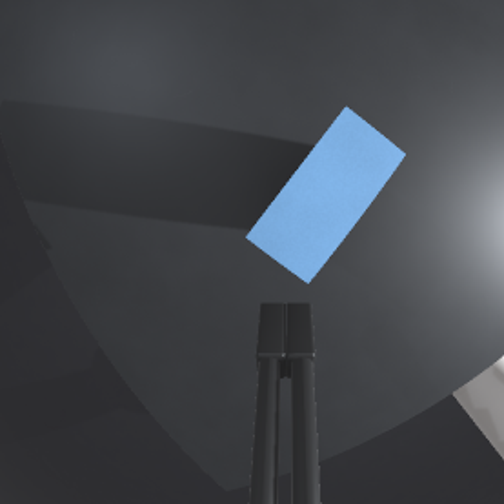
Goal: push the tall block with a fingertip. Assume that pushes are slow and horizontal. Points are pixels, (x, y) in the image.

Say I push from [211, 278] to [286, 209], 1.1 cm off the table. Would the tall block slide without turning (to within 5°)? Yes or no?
Yes
